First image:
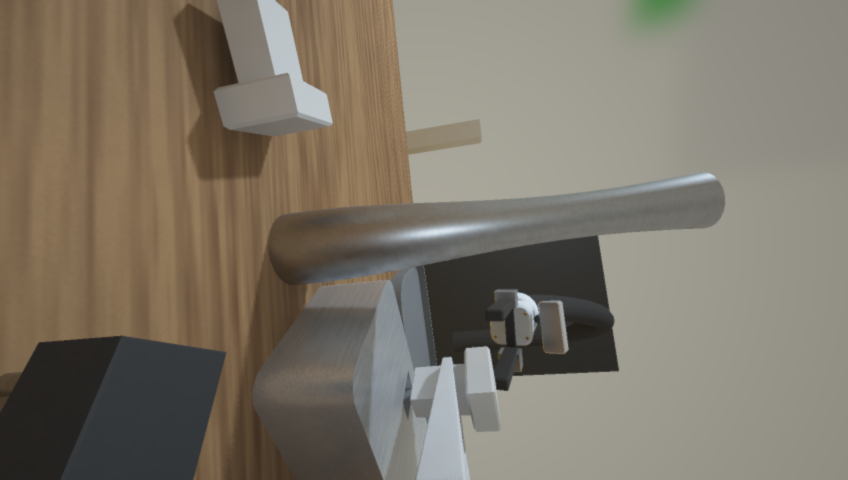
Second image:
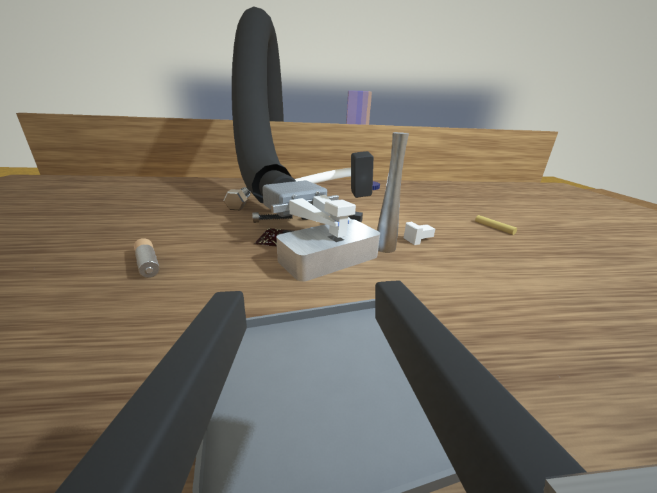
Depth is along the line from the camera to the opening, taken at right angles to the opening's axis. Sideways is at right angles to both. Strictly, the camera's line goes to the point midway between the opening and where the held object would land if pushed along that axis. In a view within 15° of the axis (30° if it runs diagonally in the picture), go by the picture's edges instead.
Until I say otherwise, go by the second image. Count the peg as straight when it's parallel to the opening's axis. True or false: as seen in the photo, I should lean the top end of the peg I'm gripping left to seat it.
True

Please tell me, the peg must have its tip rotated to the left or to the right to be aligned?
To the right.

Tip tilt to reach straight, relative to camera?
3° away from the camera.

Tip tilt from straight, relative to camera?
3° toward the camera.

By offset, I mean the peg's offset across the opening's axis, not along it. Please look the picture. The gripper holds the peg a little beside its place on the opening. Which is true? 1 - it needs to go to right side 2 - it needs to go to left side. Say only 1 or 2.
2

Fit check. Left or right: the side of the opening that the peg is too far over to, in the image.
Right

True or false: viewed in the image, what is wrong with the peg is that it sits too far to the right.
True
